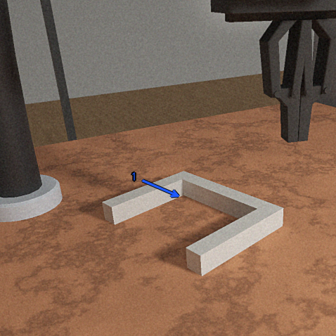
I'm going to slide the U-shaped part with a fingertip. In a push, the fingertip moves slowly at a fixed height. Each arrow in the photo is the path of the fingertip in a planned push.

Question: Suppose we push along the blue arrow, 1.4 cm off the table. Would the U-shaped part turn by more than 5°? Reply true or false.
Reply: false
